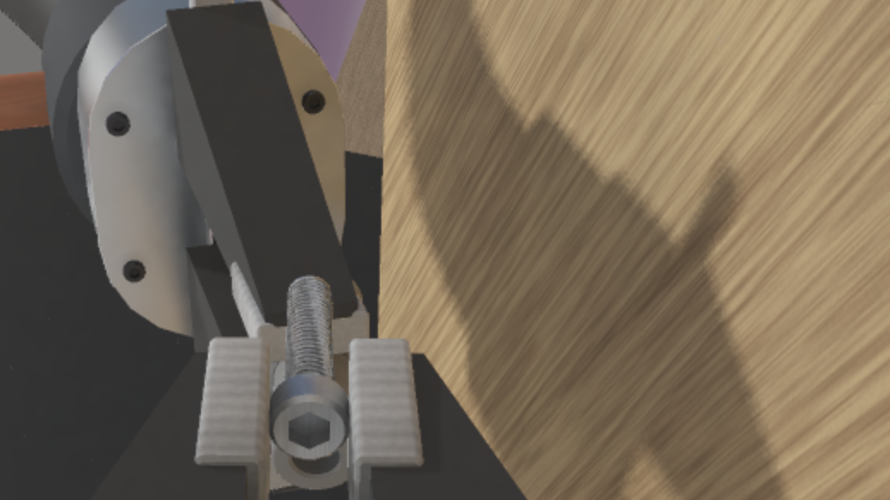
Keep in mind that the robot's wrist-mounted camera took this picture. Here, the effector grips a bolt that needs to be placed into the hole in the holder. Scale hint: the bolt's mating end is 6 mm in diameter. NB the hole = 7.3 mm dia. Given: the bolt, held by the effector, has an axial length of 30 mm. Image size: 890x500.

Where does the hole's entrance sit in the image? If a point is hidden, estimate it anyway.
(316, 459)
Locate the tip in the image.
(309, 293)
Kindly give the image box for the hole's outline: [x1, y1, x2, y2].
[292, 441, 339, 476]
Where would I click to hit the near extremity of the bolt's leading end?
(309, 275)
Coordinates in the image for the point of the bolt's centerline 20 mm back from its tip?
(309, 379)
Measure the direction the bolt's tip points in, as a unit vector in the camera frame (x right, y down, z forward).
[0.02, -0.55, 0.83]
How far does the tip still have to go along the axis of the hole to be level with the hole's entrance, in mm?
3 mm
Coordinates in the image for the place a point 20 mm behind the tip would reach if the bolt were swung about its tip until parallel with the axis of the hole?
(309, 390)
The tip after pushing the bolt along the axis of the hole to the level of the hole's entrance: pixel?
(309, 281)
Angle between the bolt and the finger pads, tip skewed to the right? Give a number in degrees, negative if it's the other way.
0.0
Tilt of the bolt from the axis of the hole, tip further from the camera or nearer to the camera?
further
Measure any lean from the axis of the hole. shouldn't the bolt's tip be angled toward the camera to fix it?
yes
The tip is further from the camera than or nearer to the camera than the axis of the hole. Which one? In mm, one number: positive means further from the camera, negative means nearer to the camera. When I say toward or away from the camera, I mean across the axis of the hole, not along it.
-33
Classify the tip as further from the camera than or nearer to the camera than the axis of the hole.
nearer
